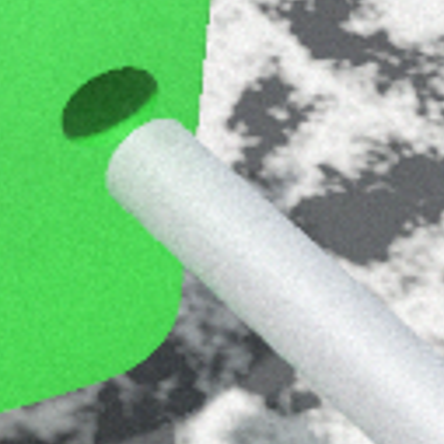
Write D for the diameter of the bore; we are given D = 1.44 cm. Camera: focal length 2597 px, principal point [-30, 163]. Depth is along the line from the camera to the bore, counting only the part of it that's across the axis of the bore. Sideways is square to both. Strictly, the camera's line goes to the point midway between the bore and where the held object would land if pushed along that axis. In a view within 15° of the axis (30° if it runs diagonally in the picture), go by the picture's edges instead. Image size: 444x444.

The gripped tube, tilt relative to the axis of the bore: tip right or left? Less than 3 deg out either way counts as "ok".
left
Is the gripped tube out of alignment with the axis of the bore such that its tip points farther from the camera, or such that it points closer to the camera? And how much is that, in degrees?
0 deg
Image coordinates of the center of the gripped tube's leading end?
[146, 160]
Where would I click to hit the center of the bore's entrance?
[109, 107]
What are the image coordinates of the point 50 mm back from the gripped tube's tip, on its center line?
[396, 389]
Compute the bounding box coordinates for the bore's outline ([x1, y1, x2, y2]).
[60, 66, 158, 147]
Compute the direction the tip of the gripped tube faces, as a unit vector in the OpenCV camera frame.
[-0.55, -0.54, 0.64]
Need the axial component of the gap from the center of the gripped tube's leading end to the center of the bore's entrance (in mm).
11.7 mm
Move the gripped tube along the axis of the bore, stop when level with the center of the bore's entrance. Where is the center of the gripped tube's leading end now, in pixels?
[110, 101]
